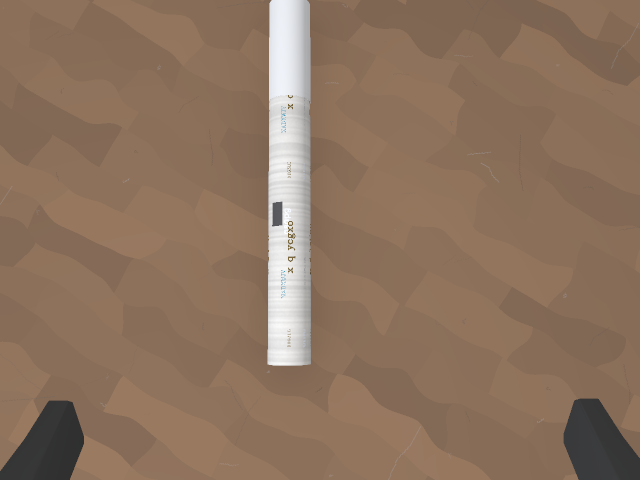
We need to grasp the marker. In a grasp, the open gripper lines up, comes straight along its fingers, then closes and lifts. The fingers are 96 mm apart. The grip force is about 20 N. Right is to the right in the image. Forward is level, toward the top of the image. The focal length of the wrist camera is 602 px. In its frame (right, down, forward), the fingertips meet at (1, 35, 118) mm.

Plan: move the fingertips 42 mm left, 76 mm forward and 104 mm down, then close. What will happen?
It's held firmly, and lifts cleanly.

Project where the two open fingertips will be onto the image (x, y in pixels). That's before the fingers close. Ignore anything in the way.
(87, 169) and (337, 168)
